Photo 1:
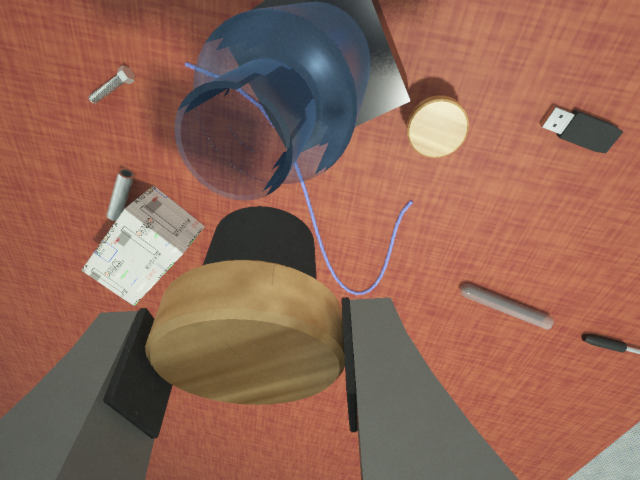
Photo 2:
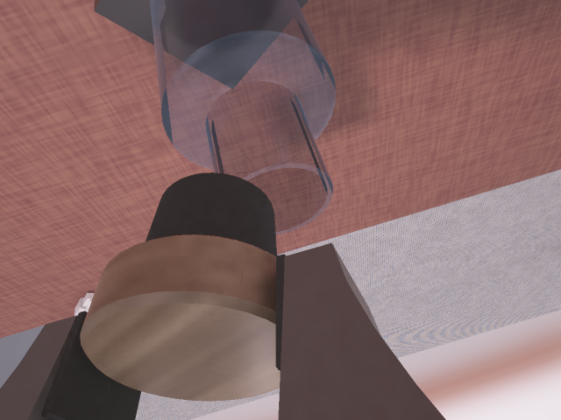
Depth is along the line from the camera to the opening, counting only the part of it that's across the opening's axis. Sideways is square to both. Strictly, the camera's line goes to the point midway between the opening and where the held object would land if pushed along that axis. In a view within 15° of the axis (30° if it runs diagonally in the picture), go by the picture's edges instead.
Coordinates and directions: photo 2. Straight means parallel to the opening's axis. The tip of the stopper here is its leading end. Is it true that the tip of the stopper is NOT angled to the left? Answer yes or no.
yes
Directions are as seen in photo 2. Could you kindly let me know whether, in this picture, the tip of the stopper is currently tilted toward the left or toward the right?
The tip is tilted toward the right.
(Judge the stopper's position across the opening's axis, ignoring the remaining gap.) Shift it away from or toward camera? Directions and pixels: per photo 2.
Away
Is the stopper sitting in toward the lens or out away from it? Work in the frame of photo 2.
in
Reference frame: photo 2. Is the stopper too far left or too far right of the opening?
left
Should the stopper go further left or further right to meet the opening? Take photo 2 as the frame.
right
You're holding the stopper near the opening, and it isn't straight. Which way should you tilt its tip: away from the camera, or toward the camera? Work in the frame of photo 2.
toward
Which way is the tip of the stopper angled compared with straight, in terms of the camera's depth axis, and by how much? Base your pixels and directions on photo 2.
Away from the camera, 9.0°
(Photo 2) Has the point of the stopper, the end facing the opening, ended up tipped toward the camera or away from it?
Away from it
